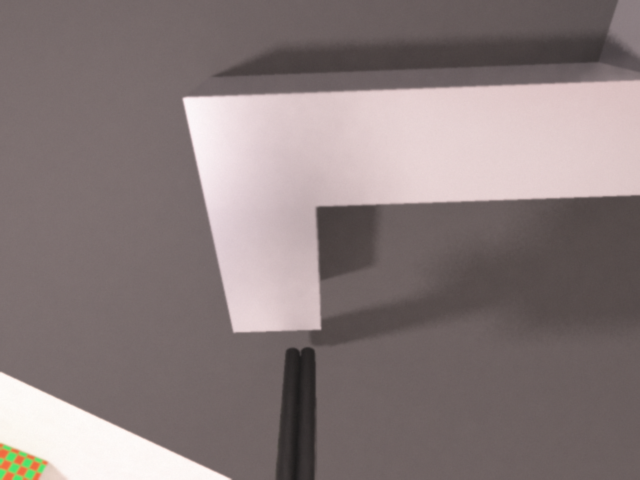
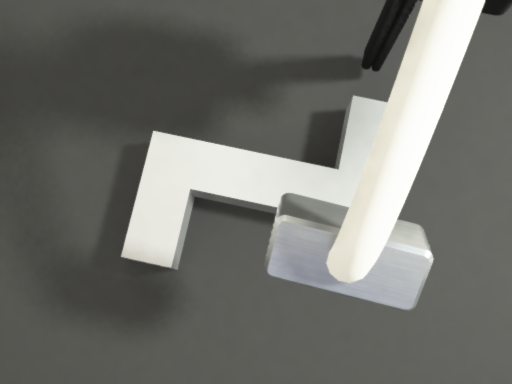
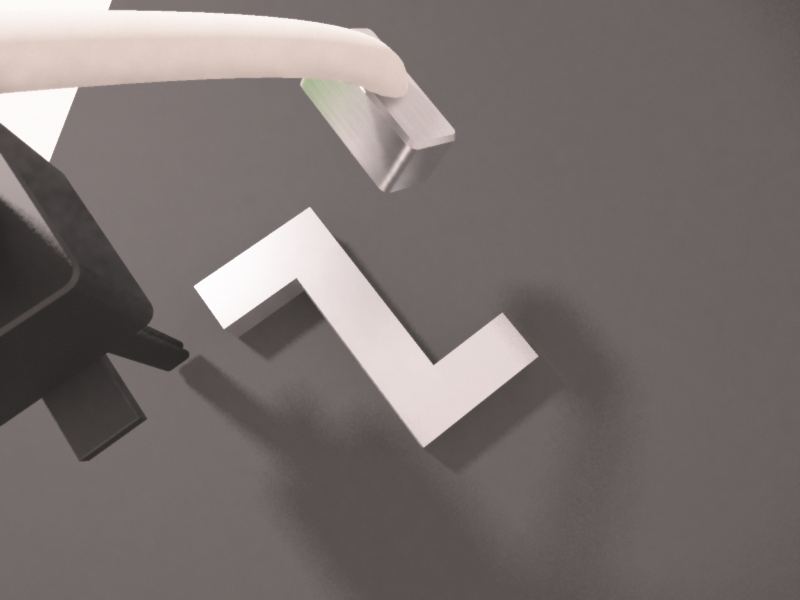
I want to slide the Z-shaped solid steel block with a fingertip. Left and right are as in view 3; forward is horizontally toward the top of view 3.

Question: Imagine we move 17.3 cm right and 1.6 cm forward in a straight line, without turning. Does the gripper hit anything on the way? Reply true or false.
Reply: true
